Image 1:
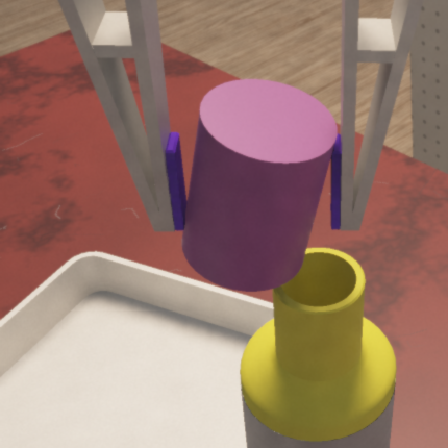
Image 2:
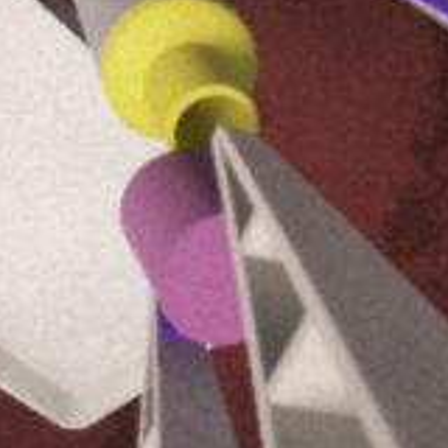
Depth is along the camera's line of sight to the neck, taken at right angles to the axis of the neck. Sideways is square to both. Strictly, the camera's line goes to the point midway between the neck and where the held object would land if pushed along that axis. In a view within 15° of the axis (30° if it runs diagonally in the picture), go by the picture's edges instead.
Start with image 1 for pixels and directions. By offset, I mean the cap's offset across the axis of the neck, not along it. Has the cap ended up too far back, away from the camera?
Yes
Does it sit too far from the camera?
Yes.
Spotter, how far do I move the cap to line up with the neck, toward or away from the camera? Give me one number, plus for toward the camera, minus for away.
+2.9 mm
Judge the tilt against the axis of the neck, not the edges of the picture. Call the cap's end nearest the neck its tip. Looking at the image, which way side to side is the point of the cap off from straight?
Left
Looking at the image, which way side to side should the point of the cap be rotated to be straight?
Right
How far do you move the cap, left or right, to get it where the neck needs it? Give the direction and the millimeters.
11.6 mm right
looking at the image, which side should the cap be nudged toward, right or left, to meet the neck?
right
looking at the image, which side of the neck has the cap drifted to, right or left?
left
